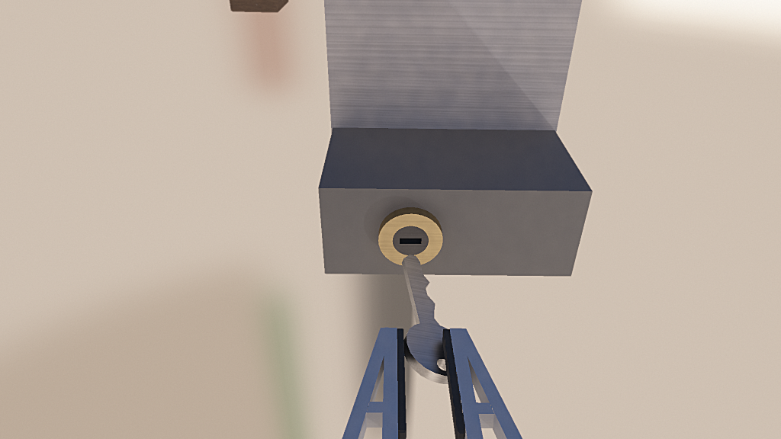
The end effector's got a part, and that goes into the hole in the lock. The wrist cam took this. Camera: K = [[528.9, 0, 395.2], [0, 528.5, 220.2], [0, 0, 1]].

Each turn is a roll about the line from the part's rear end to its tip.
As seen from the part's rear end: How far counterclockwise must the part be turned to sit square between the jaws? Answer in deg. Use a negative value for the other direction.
20
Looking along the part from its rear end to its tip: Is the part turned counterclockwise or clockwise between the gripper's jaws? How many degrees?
clockwise, 20°
